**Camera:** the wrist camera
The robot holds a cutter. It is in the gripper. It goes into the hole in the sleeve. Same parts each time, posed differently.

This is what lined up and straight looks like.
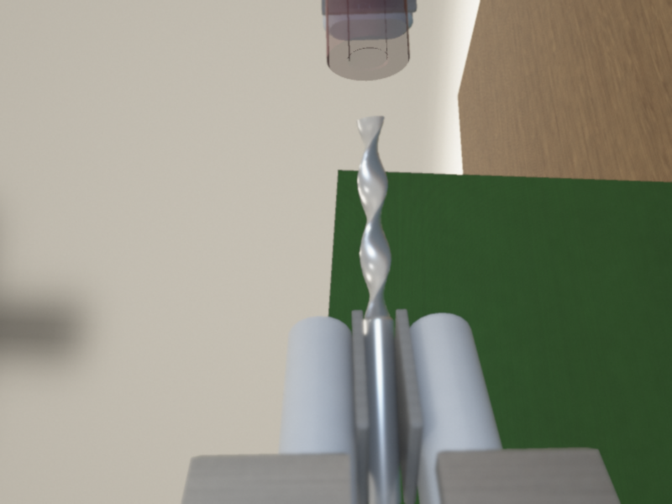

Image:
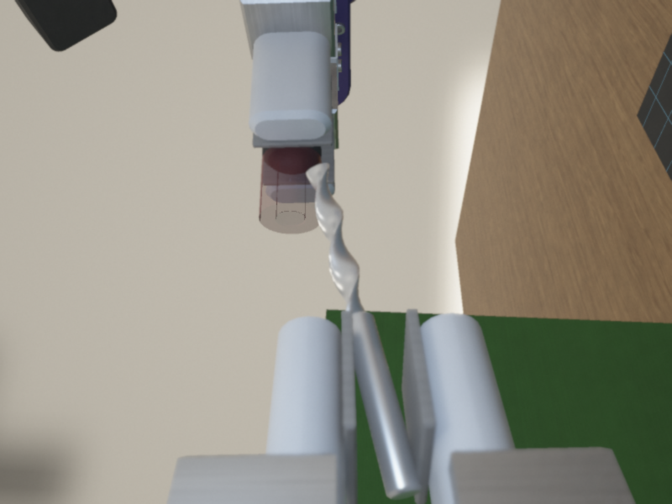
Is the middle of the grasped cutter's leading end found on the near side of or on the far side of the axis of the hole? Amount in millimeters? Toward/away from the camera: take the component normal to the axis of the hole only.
Near side, 27.6 mm

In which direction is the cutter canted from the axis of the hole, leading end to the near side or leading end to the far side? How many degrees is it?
Far side, 10°

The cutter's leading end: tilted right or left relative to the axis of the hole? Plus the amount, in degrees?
Left, 11°
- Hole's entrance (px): (290, 219)
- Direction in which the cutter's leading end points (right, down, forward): [-0.21, -0.79, 0.57]

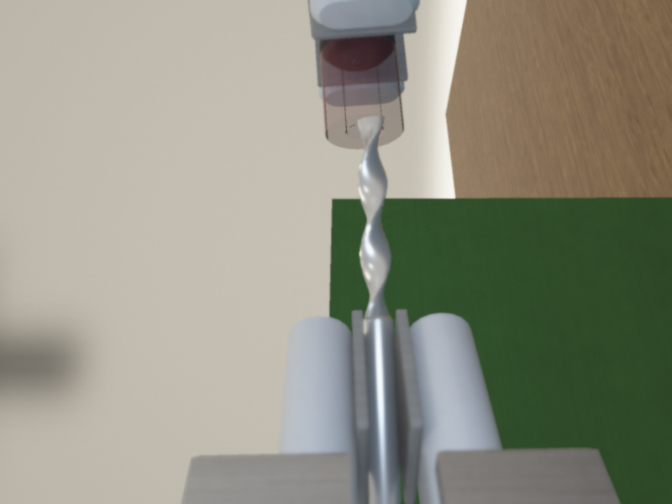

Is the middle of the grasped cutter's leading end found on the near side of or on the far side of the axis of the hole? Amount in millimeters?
Near side, 9.1 mm

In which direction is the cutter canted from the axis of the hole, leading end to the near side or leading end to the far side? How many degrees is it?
Near side, 2°

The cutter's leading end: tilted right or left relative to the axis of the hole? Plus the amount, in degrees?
Right, 3°
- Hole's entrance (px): (364, 132)
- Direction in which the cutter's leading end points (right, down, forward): [-0.02, -0.98, 0.21]

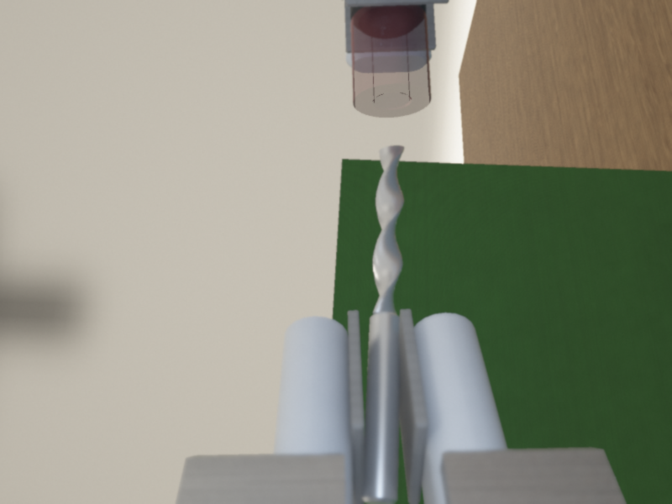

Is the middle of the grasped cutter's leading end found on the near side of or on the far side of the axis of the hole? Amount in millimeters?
Far side, 3.0 mm

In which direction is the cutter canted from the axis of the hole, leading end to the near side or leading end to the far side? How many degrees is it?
Far side, 18°

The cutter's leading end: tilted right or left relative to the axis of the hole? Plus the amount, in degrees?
Right, 3°
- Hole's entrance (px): (391, 101)
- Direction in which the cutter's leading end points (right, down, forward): [0.07, -0.88, 0.47]

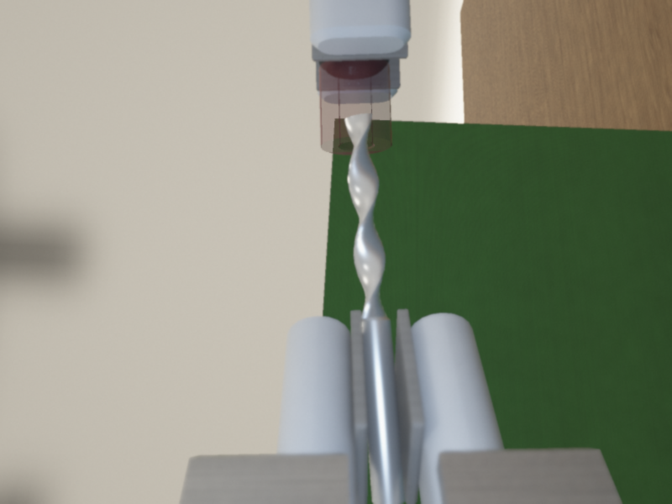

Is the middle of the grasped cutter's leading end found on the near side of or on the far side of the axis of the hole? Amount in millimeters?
Near side, 24.5 mm

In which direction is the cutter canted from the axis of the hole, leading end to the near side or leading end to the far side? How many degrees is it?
Far side, 6°

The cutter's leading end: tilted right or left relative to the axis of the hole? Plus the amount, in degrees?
Left, 3°
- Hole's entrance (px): (356, 146)
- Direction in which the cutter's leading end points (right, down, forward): [-0.07, -0.98, 0.18]

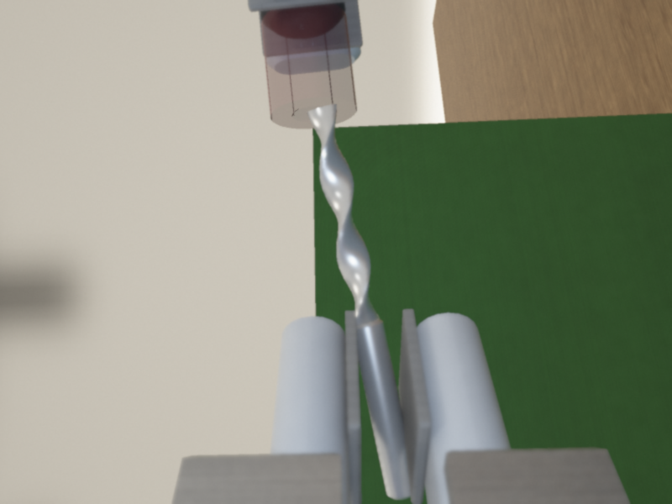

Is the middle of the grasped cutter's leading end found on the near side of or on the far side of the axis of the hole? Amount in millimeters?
Near side, 8.3 mm

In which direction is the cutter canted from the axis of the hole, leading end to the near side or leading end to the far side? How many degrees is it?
Near side, 7°

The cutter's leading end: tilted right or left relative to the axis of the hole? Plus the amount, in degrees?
Left, 6°
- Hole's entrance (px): (313, 114)
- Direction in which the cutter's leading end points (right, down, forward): [-0.21, -0.98, -0.02]

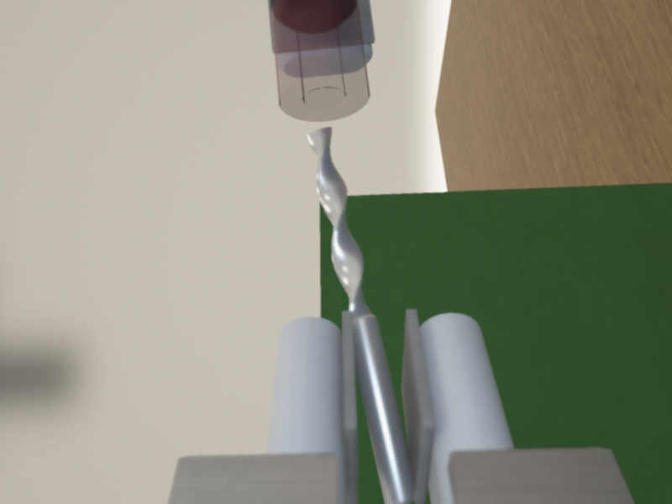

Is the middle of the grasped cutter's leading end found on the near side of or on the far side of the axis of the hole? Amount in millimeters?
Far side, 12.4 mm

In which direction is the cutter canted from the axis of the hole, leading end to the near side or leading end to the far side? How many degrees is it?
Far side, 3°

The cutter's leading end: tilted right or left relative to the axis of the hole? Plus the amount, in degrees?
Left, 6°
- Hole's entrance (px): (324, 100)
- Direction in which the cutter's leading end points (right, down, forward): [-0.21, -0.93, 0.29]

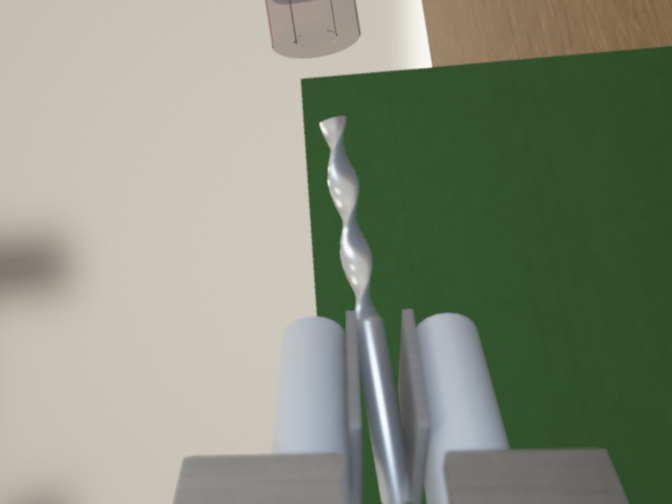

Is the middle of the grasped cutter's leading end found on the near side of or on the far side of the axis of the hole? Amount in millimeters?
Far side, 5.1 mm

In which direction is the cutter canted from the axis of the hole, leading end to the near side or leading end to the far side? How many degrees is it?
Far side, 9°

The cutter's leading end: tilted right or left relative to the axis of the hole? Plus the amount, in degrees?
Left, 1°
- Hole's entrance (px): (316, 40)
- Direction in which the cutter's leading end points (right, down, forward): [-0.16, -0.97, 0.19]
